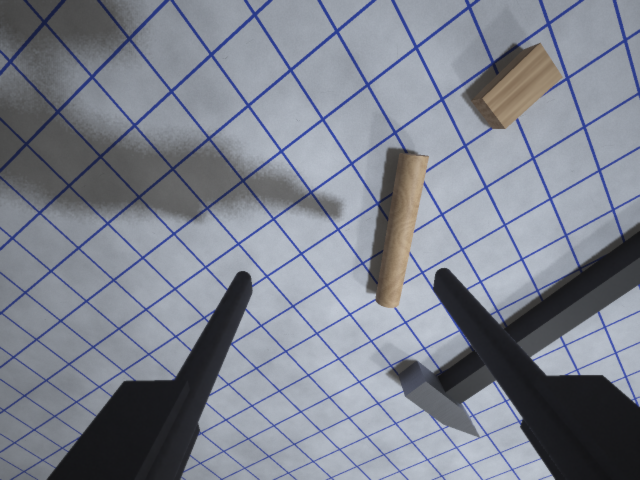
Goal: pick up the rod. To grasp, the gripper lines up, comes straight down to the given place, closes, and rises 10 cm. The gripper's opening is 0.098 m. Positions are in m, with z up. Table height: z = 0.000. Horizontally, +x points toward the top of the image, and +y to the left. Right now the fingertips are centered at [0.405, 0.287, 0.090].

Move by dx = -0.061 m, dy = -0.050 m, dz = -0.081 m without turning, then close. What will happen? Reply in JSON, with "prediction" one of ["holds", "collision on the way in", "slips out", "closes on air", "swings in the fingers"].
{"prediction": "holds"}

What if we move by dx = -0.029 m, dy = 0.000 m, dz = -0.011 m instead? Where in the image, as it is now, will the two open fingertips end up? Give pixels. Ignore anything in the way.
[260, 315] and [419, 313]

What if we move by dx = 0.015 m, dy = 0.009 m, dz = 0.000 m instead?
[231, 258] and [419, 254]
